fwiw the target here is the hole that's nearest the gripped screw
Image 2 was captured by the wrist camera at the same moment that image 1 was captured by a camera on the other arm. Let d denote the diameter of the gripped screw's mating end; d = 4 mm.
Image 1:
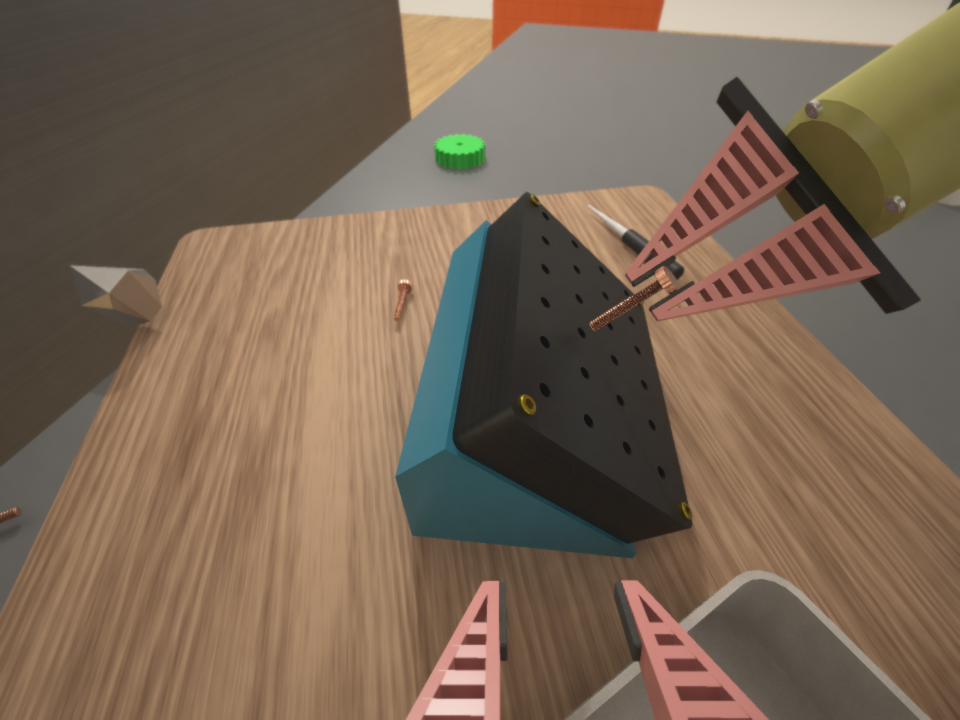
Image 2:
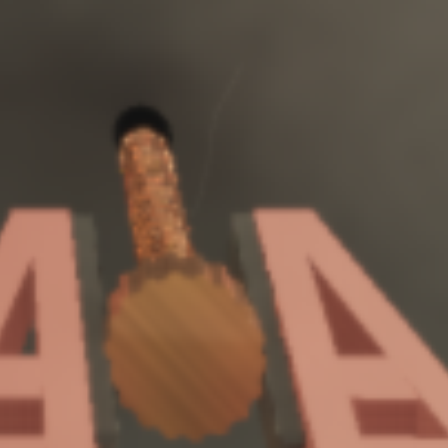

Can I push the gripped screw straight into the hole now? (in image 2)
Yes. It's lined up and straight, so push it straight in.
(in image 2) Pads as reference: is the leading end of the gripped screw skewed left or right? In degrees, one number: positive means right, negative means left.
3
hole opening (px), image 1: (581,332)
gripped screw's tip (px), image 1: (592,326)
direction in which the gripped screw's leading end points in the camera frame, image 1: [-0.66, 0.46, 0.59]
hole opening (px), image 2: (142,135)
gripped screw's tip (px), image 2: (144,154)
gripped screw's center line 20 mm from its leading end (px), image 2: (166,262)
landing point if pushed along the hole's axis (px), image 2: (140,132)
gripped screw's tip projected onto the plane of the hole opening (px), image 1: (581,333)
